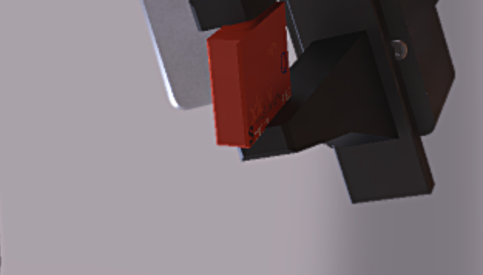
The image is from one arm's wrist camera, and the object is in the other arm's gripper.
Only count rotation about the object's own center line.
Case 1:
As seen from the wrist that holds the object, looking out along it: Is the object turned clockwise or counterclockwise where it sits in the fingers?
Counterclockwise

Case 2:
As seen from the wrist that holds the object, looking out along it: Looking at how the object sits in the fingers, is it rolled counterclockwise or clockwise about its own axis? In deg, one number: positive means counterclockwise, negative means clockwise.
14
